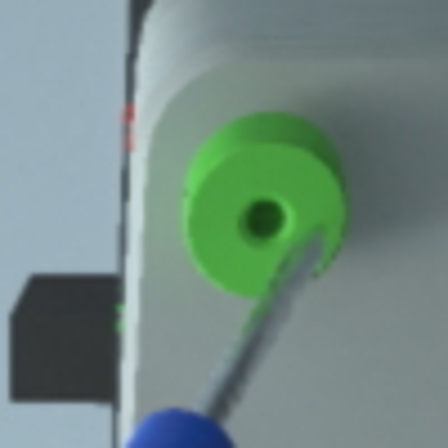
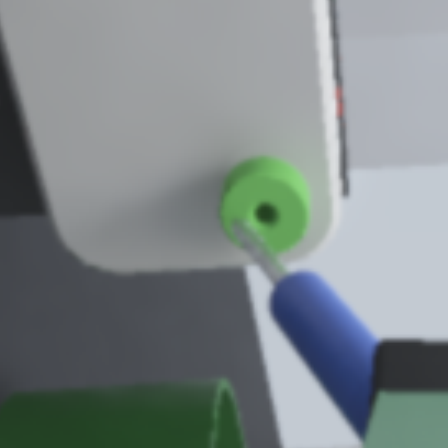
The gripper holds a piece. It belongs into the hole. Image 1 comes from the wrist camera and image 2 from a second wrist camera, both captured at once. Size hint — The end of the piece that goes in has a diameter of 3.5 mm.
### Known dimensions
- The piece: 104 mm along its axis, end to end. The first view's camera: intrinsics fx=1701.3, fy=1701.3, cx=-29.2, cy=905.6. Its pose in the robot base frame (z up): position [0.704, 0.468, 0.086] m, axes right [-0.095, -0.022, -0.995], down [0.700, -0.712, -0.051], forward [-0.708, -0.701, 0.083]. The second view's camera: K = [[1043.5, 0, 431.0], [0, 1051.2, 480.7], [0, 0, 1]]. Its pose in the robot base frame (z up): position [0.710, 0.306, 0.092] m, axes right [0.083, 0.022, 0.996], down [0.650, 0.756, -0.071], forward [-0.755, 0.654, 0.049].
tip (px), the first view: (322, 223)
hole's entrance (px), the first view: (265, 222)
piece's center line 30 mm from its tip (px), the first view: (227, 386)
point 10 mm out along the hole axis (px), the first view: (268, 264)
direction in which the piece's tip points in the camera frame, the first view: [0.41, -0.72, 0.56]
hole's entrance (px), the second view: (264, 216)
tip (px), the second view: (233, 219)
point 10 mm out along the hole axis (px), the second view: (262, 242)
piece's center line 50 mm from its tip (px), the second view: (317, 323)
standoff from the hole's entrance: 0 mm
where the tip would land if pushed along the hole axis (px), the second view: (233, 218)
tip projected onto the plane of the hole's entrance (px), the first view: (322, 222)
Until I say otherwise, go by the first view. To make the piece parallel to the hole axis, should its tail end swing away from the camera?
no
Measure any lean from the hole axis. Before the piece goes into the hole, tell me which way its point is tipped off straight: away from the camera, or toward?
Toward
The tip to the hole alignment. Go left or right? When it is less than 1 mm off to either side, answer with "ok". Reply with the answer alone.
left
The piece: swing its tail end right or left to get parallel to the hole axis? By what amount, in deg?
right, 19.8°
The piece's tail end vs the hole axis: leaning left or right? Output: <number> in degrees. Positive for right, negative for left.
-19.8
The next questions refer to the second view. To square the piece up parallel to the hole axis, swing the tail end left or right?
left
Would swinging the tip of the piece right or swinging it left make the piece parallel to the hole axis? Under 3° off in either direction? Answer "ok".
right
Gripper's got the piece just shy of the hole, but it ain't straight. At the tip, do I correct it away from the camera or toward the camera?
Toward
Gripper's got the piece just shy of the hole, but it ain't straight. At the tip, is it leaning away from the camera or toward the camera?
Away
